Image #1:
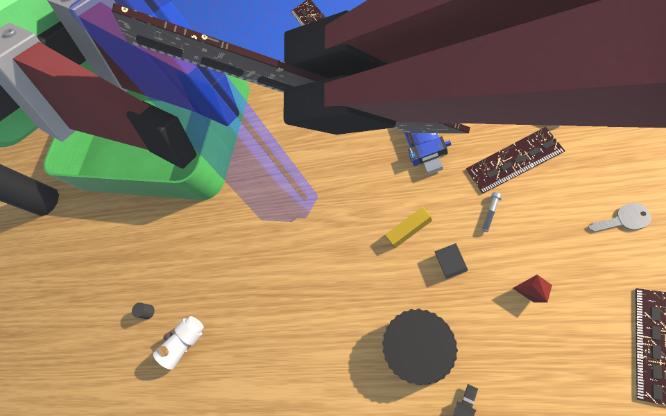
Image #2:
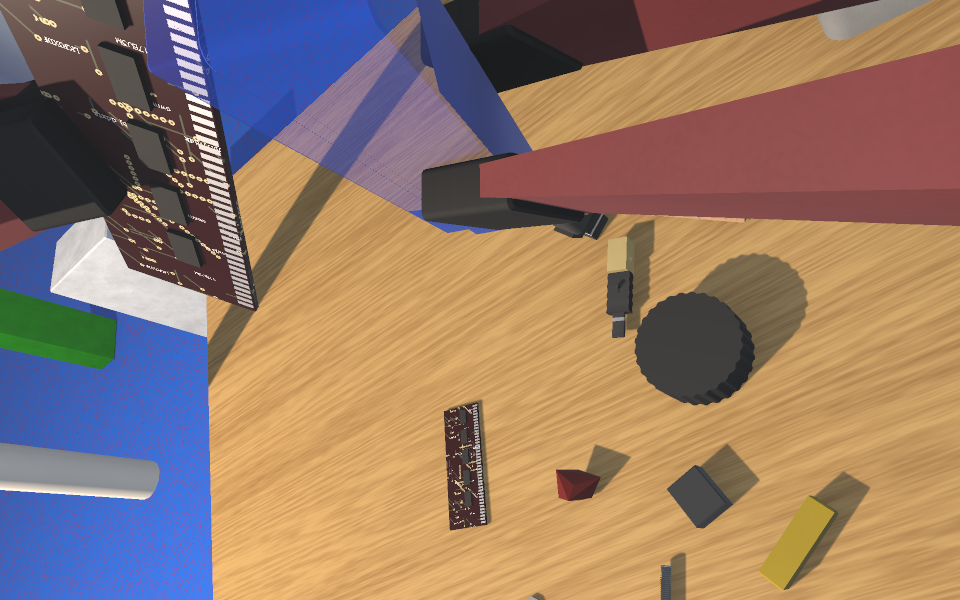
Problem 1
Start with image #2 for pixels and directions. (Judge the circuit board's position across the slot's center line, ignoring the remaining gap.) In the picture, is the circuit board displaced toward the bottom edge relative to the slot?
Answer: Yes

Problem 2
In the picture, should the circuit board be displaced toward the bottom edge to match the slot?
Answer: No

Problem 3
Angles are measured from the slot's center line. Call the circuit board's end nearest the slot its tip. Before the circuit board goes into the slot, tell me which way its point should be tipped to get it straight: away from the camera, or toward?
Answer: Toward

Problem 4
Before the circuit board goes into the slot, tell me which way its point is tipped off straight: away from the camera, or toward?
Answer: Away

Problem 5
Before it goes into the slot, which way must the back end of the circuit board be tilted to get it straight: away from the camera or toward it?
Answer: The back end must be tilted 7.2° away from the camera.

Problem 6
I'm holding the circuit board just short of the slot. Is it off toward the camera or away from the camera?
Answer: It's off toward the camera.

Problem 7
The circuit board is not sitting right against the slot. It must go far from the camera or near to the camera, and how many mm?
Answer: Far from the camera, by 3.4 mm.

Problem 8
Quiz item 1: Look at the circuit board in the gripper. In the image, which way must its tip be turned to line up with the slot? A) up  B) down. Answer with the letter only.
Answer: A

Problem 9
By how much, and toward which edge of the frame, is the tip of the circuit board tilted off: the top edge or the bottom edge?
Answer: 30.8° toward the bottom edge

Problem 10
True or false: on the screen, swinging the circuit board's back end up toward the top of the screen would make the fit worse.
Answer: True
